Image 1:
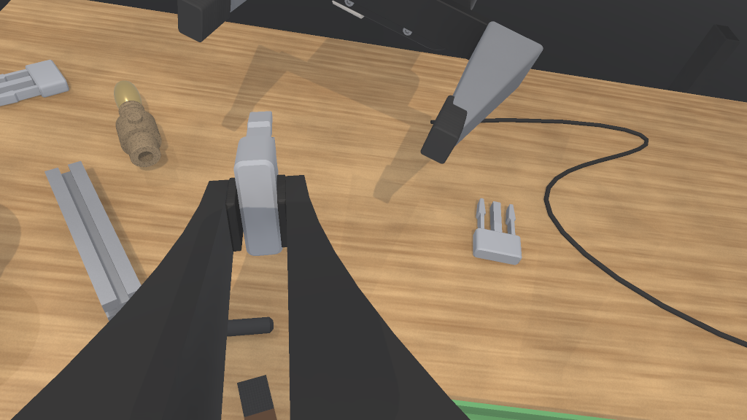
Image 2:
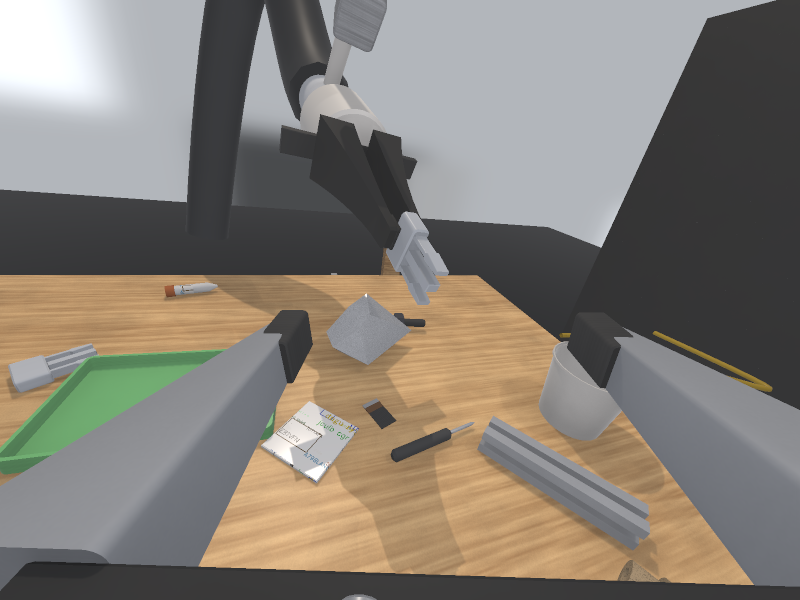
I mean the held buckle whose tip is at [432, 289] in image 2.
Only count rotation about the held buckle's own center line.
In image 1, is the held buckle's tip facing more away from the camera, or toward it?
Away
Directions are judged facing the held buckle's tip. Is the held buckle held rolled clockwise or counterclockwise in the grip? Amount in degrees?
1 degree clockwise
